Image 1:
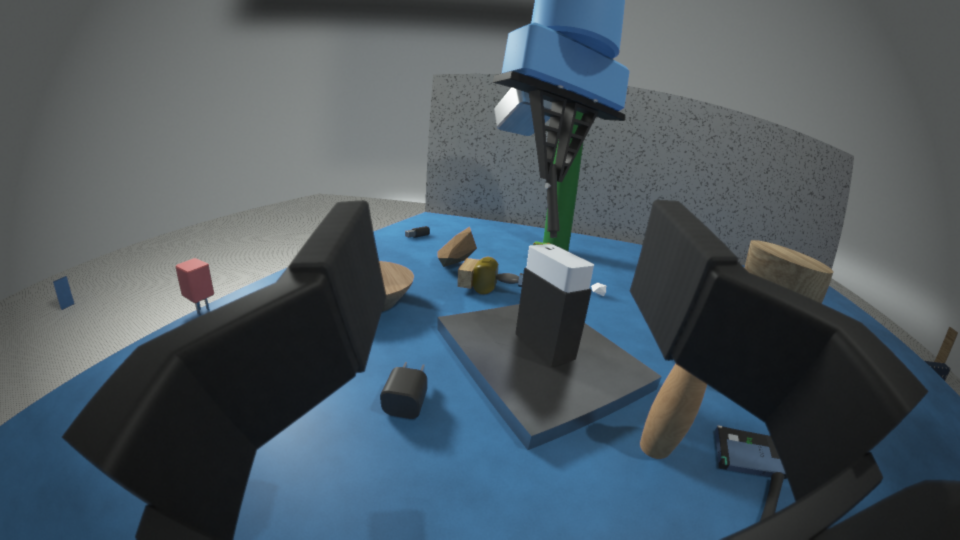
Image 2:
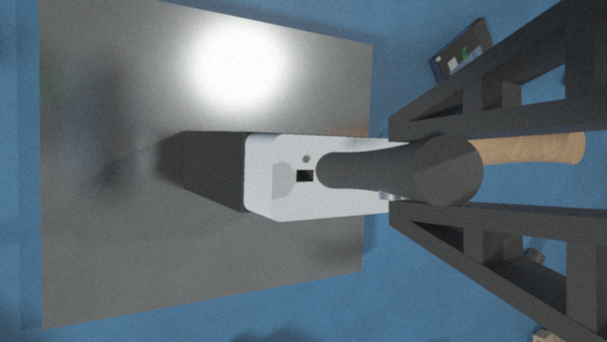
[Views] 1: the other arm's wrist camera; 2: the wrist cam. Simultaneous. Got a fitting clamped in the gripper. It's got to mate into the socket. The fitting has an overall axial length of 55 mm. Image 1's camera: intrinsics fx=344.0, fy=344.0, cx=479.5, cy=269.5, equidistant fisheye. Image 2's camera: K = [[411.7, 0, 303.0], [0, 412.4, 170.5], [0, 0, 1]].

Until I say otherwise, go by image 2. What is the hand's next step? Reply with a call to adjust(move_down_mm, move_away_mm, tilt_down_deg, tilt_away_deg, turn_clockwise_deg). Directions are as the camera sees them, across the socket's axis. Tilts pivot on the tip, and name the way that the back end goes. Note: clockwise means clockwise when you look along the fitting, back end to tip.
adjust(2.4, -1.2, 2, 21, 1)

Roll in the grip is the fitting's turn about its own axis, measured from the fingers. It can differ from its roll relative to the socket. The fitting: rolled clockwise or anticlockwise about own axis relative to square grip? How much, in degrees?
0 deg

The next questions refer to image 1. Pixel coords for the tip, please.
(553, 237)

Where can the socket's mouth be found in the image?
(548, 248)

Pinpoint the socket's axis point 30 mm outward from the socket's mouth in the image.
(553, 209)

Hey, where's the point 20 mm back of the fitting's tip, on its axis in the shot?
(552, 210)

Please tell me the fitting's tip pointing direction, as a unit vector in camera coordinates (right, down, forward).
[0.01, 1.00, -0.01]

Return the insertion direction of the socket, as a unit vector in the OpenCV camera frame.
[-0.07, 0.94, 0.35]

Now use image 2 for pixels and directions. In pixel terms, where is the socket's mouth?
(305, 175)

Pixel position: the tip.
(329, 170)

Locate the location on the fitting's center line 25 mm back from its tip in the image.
(364, 170)

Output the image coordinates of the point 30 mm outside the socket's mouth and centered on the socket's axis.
(382, 189)

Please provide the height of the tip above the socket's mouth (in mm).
9.0 mm

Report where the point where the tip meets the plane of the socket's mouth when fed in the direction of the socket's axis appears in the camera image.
(310, 167)

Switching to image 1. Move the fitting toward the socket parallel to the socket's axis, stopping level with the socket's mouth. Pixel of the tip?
(552, 249)

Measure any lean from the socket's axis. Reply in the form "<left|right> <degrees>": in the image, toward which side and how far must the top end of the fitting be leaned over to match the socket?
right 9

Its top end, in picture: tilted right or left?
left
